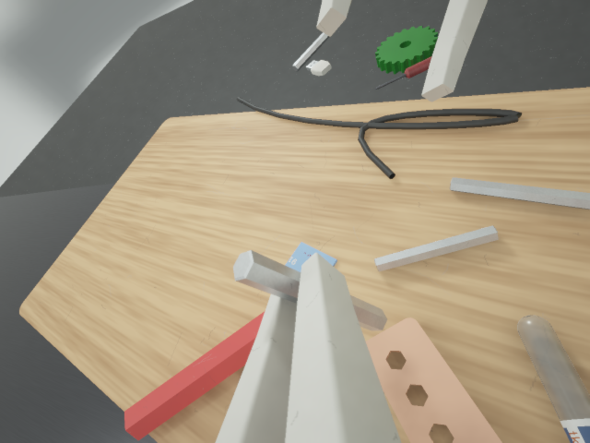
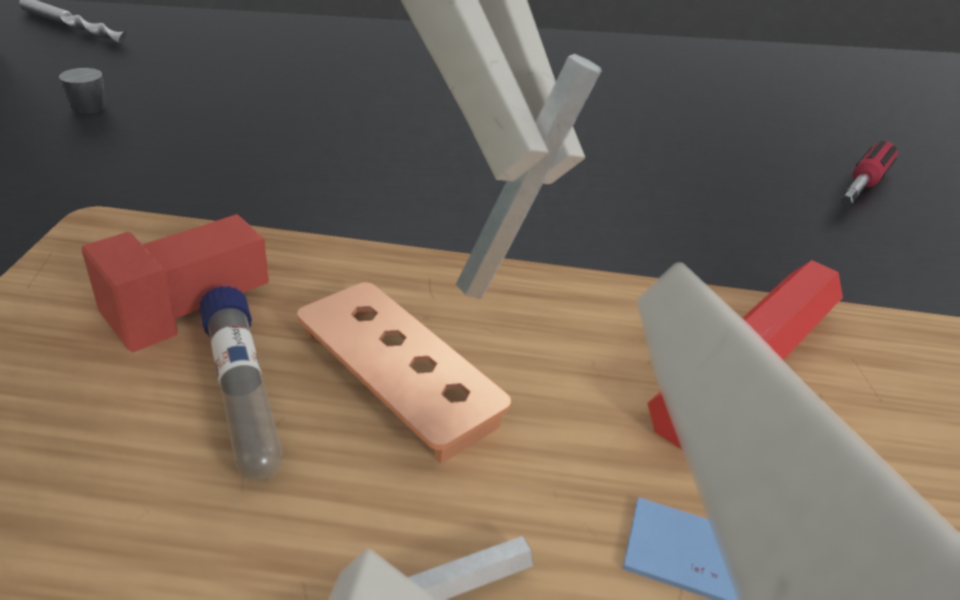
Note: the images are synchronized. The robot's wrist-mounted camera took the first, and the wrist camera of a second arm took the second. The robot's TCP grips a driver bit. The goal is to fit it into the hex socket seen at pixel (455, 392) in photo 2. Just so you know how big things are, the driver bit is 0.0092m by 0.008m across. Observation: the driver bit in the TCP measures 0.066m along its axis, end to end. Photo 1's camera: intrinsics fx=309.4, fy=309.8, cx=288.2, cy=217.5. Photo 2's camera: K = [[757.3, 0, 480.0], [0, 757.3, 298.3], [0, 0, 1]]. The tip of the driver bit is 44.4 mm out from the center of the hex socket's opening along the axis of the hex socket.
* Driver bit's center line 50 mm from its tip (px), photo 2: (553, 125)
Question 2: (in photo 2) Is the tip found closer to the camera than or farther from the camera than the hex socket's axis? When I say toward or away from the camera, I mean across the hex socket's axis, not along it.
Closer
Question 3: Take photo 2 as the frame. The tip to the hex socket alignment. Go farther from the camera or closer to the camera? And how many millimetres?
Farther, 5.8 mm
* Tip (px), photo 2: (469, 290)
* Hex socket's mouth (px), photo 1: (395, 359)
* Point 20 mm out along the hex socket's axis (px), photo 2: (460, 344)
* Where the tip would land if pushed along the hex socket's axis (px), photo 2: (458, 406)
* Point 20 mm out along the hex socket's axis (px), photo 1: (388, 350)
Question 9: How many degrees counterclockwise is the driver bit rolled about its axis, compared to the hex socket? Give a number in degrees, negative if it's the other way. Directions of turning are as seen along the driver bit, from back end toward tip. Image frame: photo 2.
-2
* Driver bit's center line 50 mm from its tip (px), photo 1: (285, 282)
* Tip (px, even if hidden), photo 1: (377, 320)
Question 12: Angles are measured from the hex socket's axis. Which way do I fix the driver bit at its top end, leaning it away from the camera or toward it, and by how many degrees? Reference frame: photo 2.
Toward the camera, 9°
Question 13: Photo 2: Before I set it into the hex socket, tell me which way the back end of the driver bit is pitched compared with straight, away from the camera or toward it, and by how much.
Away from the camera by 9°
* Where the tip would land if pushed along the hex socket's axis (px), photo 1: (395, 346)
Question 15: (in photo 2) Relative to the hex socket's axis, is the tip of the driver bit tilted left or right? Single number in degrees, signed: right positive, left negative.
-19
